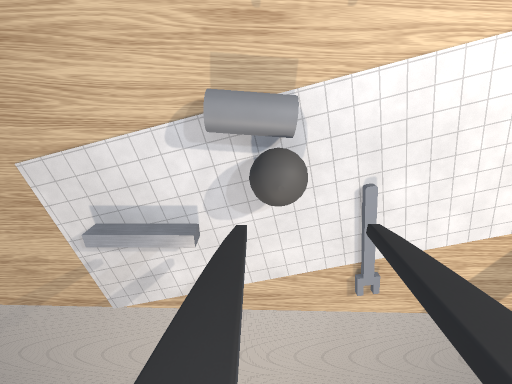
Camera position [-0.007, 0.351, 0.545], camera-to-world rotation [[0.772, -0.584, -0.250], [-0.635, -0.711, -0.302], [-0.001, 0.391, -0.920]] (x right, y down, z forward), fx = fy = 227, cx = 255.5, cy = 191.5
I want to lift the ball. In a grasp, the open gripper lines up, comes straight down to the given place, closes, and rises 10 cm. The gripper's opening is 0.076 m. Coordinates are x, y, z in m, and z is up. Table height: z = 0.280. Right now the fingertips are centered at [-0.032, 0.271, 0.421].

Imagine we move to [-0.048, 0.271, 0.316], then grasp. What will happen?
It's held firmly, and lifts cleanly.
